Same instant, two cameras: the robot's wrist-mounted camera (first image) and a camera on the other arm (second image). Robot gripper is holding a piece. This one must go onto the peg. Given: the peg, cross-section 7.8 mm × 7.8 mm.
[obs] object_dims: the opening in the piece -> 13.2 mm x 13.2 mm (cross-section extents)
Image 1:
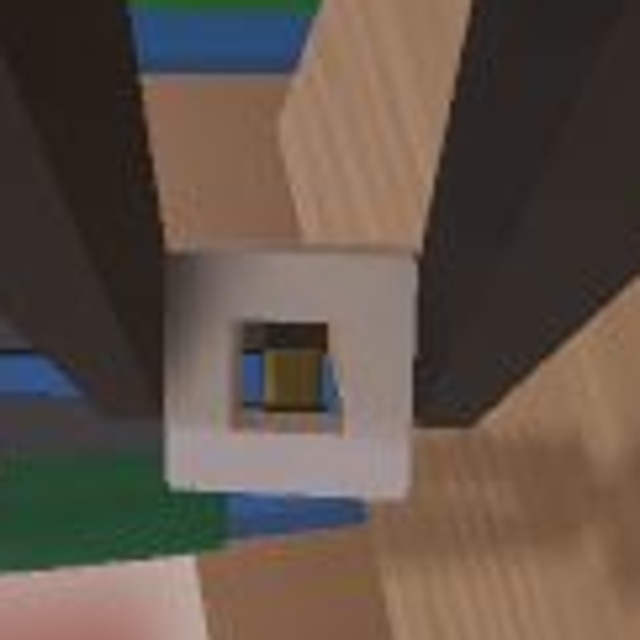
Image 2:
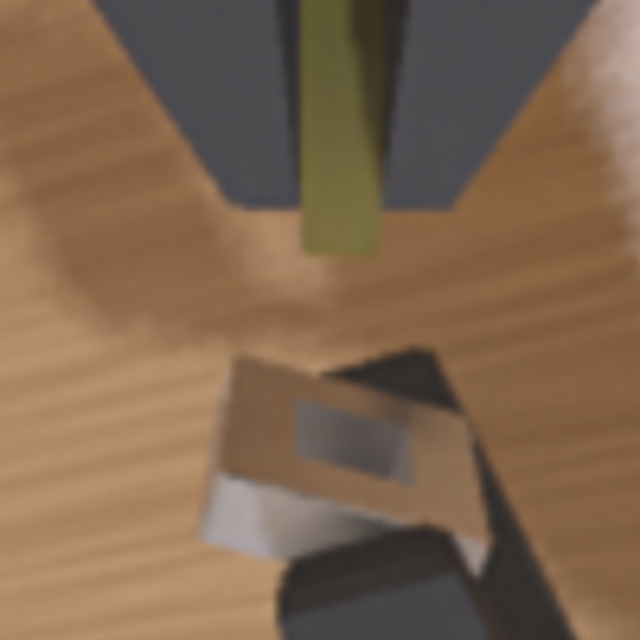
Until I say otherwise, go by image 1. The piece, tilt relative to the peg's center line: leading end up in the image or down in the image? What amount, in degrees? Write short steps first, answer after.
Leading end at x=294, y=360
10 mm back along its center line: x=285, y=383
If it were straight, that would be at x=294, y=357
The difference has a component of 25.2 px down in the image
At about 8.89 px/mm, that's 25.2 / 8.89 = 2.8 mm
Its back end leans asin(2.8 / 10) = 16° that way, so its leading end points up in the image
So: Up, 16°
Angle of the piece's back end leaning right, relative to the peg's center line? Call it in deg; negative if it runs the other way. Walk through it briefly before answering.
Leading end at x=294, y=360
10 mm back along its center line: x=285, y=383
If it were straight, that would be at x=294, y=357
The difference has a component of 9.7 px left
At about 8.88 px/mm, that's 9.7 / 8.88 = 1.1 mm
Its back end leans asin(1.1 / 10) = 6° that way, so its leading end points right
So: -6
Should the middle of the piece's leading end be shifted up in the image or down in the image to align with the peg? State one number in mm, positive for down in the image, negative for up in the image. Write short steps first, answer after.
Leading end at x=294, y=360, peg at x=292, y=377
Gap along the axis ≈ 23.8 mm
Pushed straight on, it lands at x=293, y=364
Its miss has a component of 12.7 px up in the image
Scale that way ≈ 7.18 px/mm
Offset = 12.7 / 7.18 = 1.8 mm
So: 1.8
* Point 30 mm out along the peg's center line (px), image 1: x=293, y=374
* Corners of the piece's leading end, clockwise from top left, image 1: x=174, y=238, x=419, y=244, x=409, y=477, x=179, y=466
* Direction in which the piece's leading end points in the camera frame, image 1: [0.11, -0.32, 0.94]
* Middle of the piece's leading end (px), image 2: x=353, y=441
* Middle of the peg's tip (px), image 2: x=339, y=243
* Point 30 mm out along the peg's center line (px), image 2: x=336, y=488
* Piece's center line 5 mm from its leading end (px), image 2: x=339, y=480
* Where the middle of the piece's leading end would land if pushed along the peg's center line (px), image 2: x=356, y=243
